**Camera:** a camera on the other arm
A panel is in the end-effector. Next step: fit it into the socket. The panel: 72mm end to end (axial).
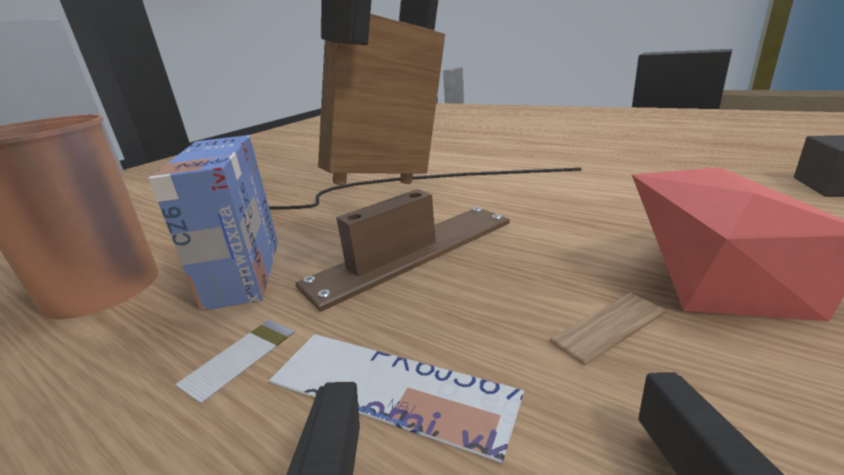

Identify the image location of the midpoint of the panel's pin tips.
(374, 183)

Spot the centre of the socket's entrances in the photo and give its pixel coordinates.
(385, 205)

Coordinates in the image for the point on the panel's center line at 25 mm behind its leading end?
(379, 131)

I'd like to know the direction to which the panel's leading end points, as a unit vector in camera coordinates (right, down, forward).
[-0.13, 0.95, 0.29]

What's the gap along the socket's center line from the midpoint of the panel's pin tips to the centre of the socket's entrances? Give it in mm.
13.9 mm

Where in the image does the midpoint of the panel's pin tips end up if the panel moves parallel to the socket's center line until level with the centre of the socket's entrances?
(378, 209)

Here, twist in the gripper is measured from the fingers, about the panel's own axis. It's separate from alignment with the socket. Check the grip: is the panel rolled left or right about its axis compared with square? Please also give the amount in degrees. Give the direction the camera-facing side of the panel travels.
27.9° left

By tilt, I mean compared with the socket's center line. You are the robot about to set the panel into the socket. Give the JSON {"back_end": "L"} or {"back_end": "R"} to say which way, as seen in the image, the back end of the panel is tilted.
{"back_end": "R"}

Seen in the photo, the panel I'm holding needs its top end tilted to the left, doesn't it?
Yes

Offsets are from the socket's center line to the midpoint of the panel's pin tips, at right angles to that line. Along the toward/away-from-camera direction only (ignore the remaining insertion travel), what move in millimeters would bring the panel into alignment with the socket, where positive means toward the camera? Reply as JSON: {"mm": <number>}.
{"mm": -4.3}

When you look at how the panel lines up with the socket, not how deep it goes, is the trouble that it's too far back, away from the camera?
No

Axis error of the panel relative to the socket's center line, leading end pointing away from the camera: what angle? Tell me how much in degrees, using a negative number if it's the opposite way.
-7.1

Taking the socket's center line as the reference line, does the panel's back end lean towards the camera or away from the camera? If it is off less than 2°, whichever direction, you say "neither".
Away
